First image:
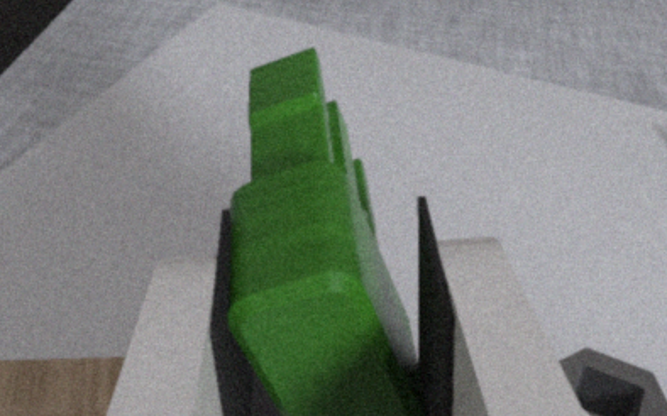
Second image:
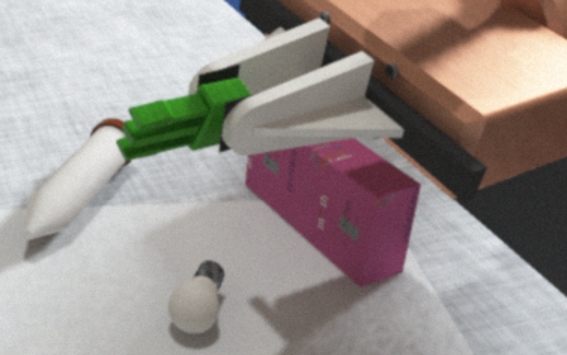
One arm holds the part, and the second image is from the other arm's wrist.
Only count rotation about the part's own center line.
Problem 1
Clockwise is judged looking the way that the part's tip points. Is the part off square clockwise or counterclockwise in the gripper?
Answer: Counterclockwise
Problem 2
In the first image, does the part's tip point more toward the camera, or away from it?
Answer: Away
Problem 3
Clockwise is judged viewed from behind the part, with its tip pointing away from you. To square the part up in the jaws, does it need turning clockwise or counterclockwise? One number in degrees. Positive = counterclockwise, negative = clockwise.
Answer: -17
